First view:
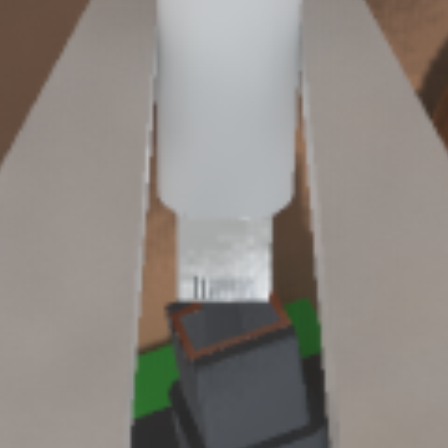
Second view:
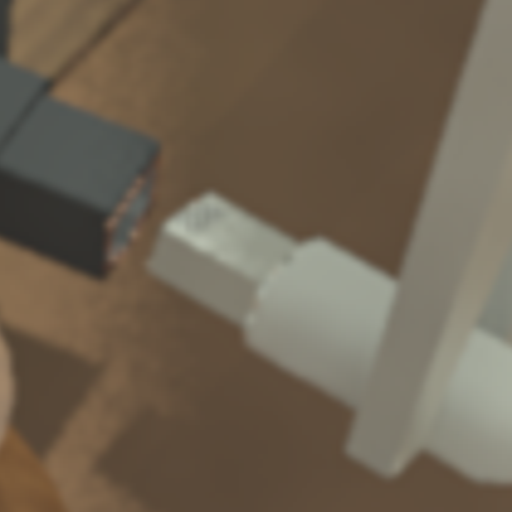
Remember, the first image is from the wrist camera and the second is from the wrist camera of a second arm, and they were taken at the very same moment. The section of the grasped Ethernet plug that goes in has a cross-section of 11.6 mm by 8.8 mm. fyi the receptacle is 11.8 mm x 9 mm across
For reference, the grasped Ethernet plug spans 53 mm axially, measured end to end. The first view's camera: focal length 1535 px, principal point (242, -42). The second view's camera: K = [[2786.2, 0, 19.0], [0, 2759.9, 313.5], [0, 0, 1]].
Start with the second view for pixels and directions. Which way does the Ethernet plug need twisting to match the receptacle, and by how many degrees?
Counterclockwise, 18°
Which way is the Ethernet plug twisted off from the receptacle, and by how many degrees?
Clockwise, 18°
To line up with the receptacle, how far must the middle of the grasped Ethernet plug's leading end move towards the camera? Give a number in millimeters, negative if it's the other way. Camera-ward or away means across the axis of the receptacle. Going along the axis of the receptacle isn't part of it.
0
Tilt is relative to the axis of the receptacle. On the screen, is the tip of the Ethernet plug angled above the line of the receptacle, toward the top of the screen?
Yes
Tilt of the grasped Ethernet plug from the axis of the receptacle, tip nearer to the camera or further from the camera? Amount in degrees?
6° further
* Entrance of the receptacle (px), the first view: (229, 319)
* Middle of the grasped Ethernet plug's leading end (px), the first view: (223, 285)
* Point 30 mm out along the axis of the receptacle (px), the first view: (196, 137)
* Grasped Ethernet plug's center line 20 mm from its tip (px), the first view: (226, 157)
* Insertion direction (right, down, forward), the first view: [0.13, 0.85, 0.51]
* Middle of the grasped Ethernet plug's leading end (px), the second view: (177, 231)
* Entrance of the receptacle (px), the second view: (132, 212)
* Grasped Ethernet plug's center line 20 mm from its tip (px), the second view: (315, 310)
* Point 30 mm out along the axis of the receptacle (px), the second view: (358, 306)
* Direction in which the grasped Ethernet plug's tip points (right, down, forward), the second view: [-0.80, -0.49, 0.34]
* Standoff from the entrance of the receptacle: 6 mm
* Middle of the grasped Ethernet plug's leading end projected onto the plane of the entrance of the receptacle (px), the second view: (132, 212)
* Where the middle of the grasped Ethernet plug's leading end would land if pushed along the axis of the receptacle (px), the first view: (229, 319)
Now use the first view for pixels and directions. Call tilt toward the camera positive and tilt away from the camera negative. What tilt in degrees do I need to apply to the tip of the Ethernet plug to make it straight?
-2°
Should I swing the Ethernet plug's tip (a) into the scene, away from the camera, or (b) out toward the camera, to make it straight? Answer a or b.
a
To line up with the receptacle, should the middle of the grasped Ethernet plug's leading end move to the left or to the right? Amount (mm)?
0 mm
